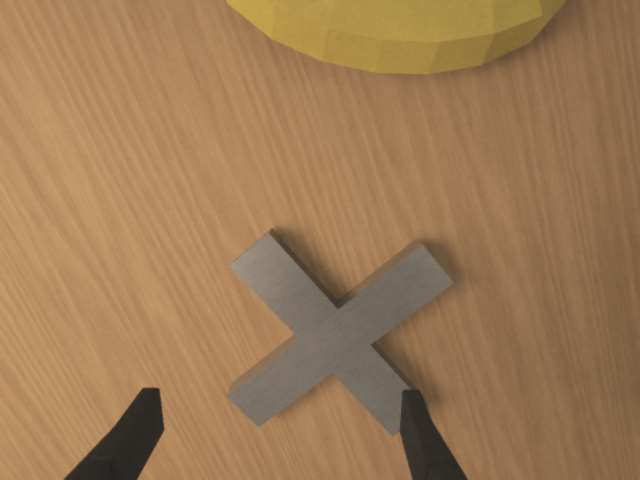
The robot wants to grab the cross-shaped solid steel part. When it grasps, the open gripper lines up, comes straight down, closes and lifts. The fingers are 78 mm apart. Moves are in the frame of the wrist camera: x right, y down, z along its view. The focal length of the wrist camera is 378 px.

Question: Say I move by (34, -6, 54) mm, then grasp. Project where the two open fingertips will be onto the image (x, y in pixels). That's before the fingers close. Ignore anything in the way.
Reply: (281, 344) and (447, 345)

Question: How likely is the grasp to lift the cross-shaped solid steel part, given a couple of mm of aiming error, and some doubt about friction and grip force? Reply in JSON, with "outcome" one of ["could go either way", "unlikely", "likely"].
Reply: {"outcome": "unlikely"}

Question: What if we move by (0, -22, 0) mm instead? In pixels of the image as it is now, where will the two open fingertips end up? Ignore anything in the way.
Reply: (162, 341) and (400, 343)

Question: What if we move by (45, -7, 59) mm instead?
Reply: (306, 340) and (468, 341)

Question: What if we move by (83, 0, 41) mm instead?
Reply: (391, 367) and (570, 368)
